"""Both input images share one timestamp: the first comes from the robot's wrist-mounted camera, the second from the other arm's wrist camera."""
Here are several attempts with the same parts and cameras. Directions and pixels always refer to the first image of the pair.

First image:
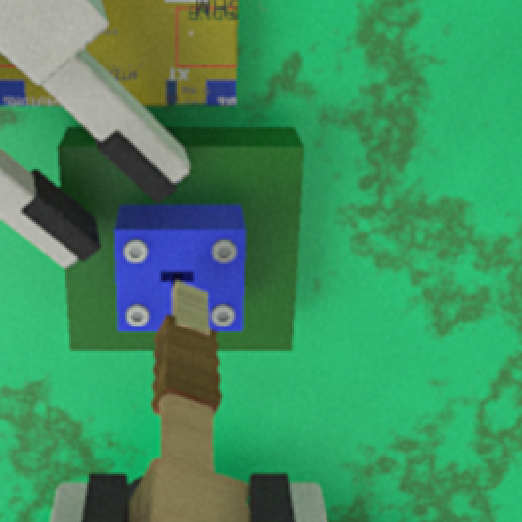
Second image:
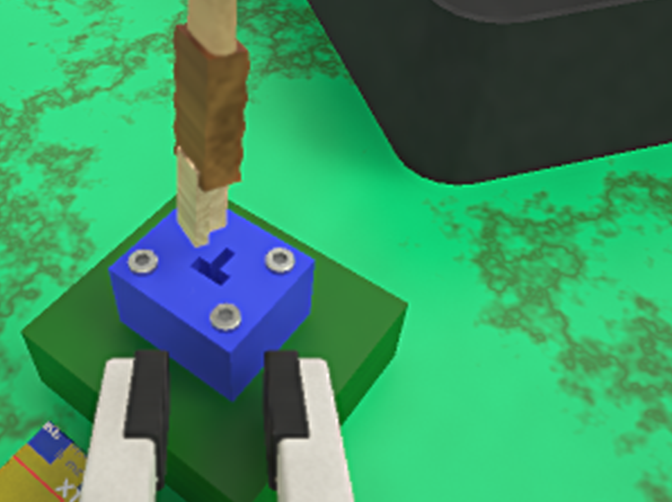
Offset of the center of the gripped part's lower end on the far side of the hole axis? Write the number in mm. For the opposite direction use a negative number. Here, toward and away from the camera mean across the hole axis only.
-1.1
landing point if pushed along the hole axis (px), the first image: (185, 282)

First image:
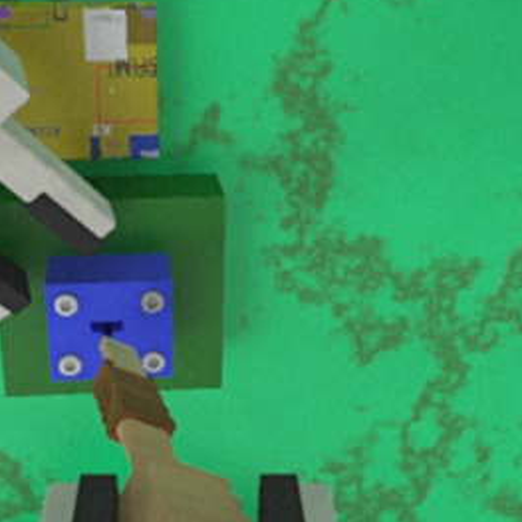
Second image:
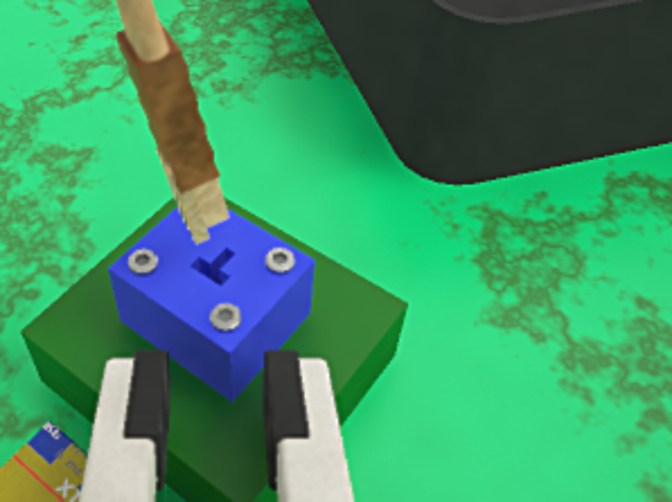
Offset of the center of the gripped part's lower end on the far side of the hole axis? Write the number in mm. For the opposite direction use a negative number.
-1.1
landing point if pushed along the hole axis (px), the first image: (111, 332)

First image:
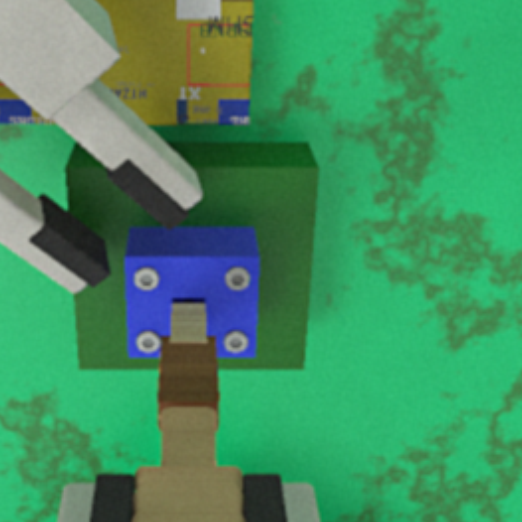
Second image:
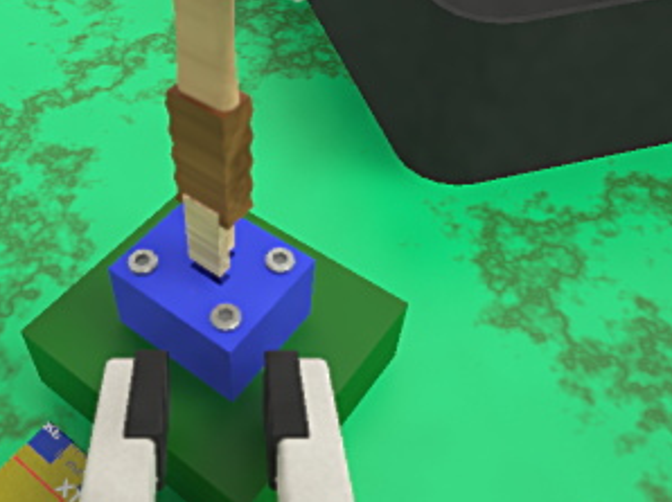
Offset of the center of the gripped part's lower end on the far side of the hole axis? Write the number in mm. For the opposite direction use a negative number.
0.0
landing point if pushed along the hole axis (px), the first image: (188, 312)

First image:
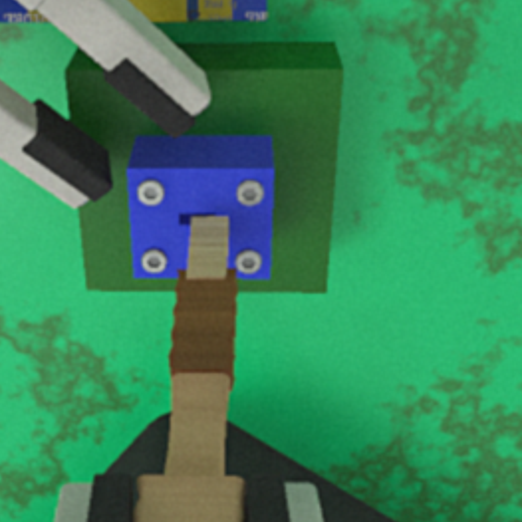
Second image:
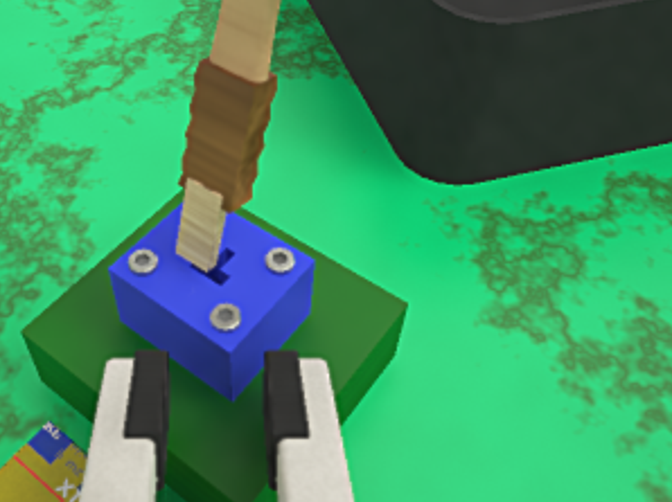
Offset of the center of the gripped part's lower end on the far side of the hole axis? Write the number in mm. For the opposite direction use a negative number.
-1.1
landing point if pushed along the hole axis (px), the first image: (211, 227)

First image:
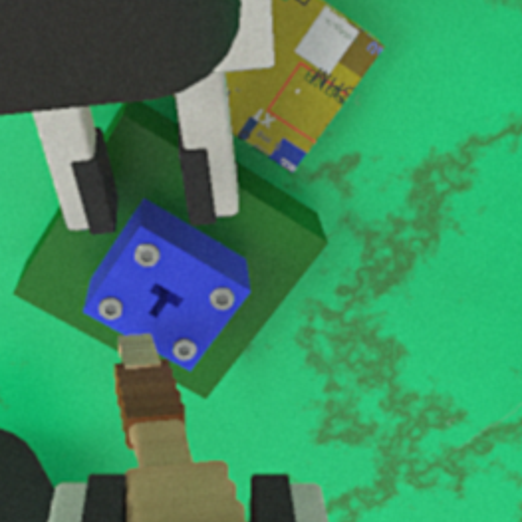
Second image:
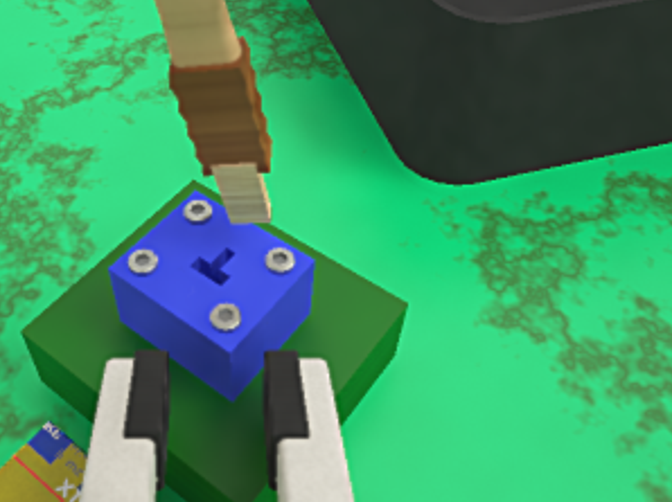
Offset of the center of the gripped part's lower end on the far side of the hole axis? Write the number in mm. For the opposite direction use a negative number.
9.8
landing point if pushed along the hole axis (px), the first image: (136, 333)
